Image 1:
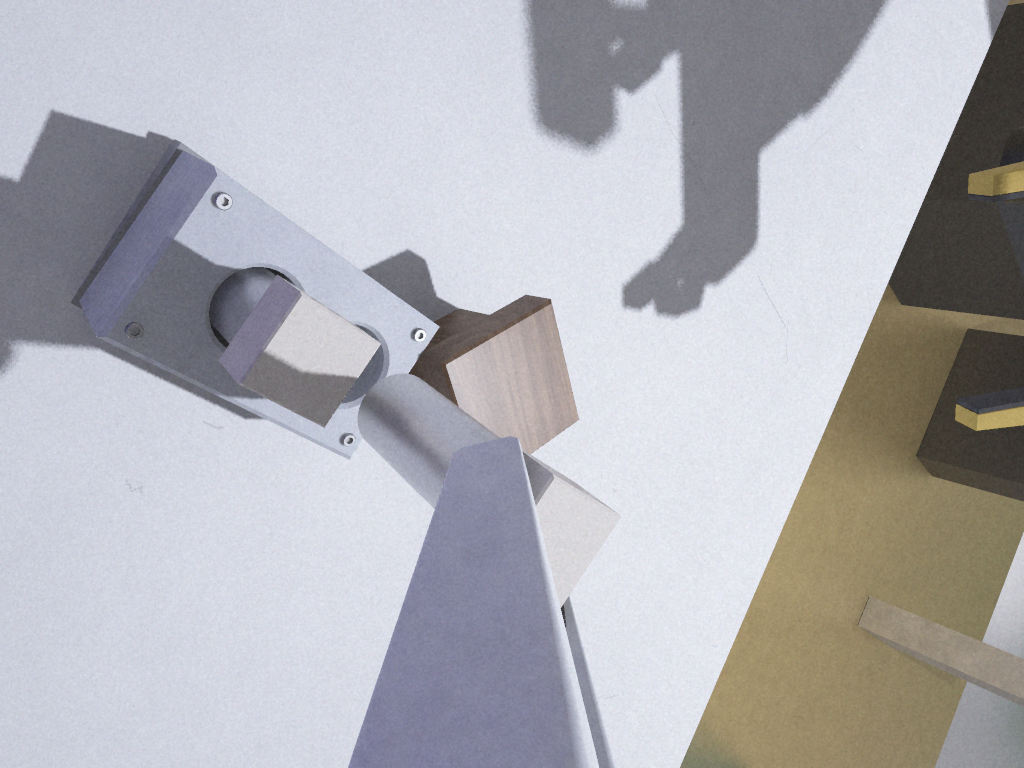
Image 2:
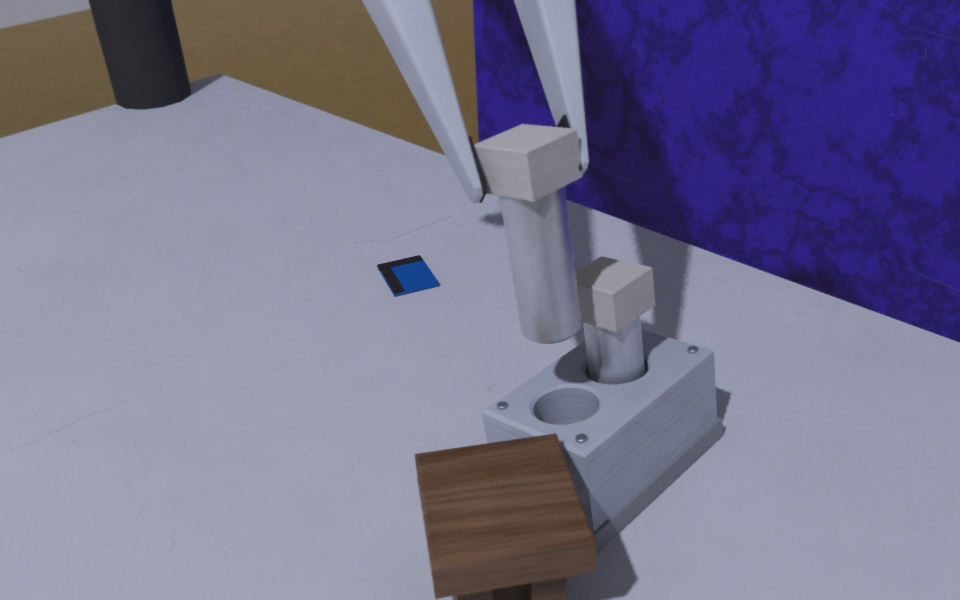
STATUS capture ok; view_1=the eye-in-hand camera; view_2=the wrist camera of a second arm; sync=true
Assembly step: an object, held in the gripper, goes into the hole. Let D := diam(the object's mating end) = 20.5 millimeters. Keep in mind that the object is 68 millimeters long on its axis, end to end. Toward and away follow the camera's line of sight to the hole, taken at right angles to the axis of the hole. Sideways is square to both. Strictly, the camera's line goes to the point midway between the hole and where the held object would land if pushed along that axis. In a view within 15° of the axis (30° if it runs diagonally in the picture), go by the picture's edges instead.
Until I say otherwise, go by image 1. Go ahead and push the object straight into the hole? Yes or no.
Yes. It's lined up and straight, so push it straight in.
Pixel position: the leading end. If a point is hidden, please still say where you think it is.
(392, 409)
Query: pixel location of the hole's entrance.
(346, 365)
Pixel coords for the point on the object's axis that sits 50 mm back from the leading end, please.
(502, 503)
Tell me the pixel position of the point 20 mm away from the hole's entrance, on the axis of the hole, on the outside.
(377, 391)
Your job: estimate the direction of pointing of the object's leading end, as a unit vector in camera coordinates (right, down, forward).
[-0.56, -0.35, 0.75]
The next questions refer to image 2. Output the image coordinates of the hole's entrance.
(565, 403)
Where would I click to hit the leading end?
(551, 331)
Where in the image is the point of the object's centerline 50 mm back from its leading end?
(532, 192)
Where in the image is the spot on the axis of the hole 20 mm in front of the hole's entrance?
(559, 354)
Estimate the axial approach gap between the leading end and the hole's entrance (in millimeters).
29 mm
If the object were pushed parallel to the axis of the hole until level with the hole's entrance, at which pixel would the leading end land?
(562, 403)
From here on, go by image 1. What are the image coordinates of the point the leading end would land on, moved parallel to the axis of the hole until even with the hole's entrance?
(346, 370)
